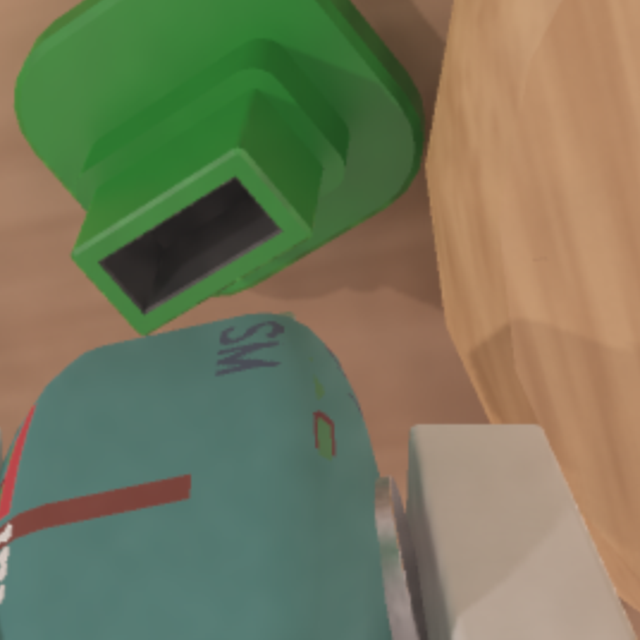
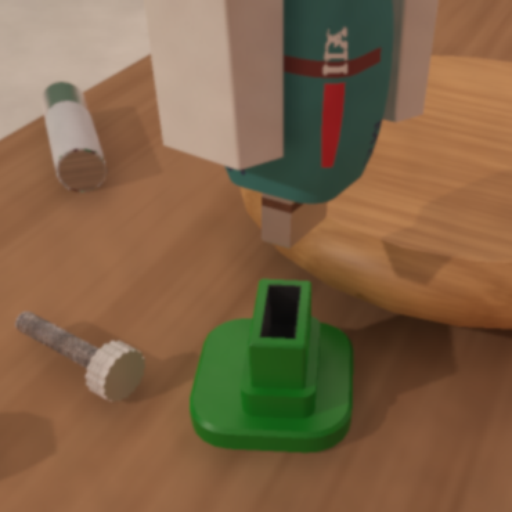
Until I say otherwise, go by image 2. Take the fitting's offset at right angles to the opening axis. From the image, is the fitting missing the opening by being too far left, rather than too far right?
No

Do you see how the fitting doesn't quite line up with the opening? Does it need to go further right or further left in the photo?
It needs to go further left.

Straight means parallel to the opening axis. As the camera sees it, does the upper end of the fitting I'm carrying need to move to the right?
No

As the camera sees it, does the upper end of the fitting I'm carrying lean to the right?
Yes

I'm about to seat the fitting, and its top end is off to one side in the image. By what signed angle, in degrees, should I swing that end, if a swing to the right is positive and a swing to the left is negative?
-3°

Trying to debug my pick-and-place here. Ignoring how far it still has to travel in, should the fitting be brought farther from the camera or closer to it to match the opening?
Closer

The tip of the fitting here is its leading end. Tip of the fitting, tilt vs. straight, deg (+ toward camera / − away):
7°

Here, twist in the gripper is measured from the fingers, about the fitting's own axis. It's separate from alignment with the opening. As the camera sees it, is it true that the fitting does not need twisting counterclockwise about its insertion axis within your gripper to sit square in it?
Yes

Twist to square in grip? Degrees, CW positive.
+15°

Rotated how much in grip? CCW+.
+15°

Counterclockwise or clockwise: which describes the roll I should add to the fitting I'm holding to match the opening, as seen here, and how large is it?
Counterclockwise, 24°.

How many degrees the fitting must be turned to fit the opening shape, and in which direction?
24° counterclockwise
